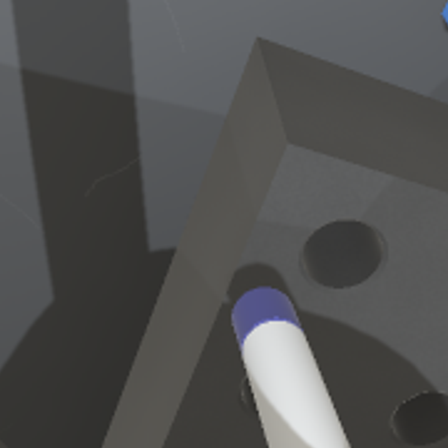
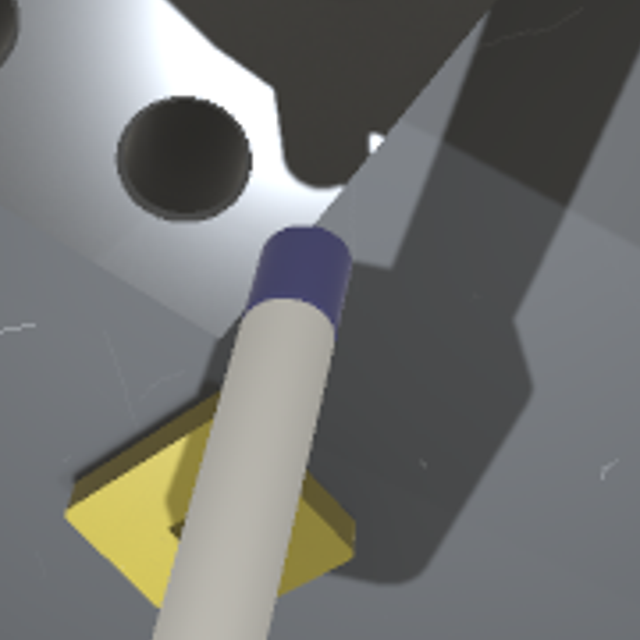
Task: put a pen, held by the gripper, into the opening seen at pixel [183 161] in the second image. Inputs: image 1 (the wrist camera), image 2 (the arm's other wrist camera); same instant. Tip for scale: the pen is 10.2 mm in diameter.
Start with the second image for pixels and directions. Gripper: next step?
Swing the pen's back end 2 degrees to the right and 10 degrees toward the viewer, pivoting on its leading end. Shift the pen 16.4 mm to the left. Then push it straight in.
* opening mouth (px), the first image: (343, 257)
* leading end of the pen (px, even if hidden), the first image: (262, 312)
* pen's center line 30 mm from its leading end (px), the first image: (293, 403)
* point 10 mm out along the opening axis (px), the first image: (353, 288)
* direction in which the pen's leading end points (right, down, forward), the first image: [-0.30, -0.48, 0.83]
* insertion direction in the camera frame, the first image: [-0.26, -0.62, 0.74]
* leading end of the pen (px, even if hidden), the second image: (307, 256)
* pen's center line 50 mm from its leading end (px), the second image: (221, 591)
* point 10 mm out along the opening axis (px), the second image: (171, 201)
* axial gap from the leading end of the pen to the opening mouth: 15.3 mm
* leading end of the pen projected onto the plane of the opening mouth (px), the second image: (317, 192)
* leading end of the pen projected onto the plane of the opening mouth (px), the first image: (251, 262)
